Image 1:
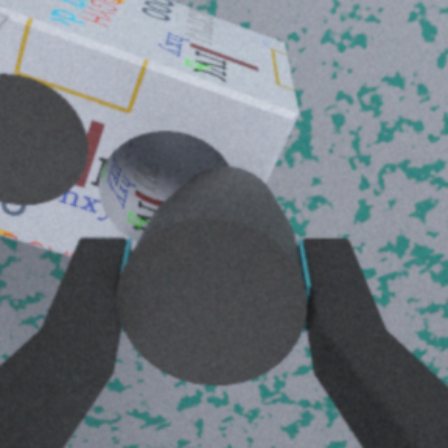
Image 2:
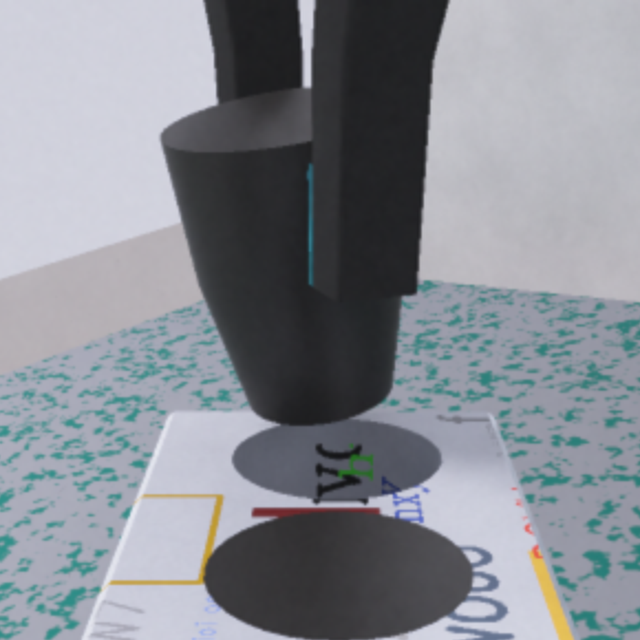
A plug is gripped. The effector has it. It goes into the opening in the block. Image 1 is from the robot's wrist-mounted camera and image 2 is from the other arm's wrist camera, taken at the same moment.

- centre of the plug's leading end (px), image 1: [226, 214]
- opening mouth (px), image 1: [168, 192]
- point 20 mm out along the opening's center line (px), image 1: [160, 241]
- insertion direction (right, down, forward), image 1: [0.01, -0.49, 0.87]
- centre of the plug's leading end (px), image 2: [320, 390]
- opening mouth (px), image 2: [337, 455]
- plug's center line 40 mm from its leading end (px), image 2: [280, 121]
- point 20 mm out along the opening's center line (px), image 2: [337, 325]
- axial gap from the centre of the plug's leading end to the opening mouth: 6 mm
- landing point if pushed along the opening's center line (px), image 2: [320, 424]
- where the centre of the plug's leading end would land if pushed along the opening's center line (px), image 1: [226, 201]
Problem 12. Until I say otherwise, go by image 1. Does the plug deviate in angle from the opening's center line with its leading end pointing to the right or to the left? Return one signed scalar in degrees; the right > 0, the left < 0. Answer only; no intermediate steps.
4
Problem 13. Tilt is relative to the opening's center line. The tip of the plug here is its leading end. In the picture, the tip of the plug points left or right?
right
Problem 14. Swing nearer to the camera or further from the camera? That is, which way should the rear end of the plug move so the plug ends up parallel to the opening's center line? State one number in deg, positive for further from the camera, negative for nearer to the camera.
9
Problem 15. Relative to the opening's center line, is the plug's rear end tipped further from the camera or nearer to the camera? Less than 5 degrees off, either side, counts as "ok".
nearer
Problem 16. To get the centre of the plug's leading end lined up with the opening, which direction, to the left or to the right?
left
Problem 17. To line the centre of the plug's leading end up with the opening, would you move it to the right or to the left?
left
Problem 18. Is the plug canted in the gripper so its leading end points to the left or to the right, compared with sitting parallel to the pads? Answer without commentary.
right
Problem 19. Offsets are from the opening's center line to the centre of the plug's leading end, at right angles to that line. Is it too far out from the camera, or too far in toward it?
Too far out from the camera, 1 mm.
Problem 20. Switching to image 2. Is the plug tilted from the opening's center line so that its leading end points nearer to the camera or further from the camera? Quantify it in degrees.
further, 7 degrees
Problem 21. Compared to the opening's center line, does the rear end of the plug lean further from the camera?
no
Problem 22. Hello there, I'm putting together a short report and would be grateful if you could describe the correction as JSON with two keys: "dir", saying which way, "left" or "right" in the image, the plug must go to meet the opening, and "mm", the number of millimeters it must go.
{"dir": "right", "mm": 3}
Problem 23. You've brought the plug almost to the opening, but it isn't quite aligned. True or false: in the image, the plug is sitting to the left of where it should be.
True
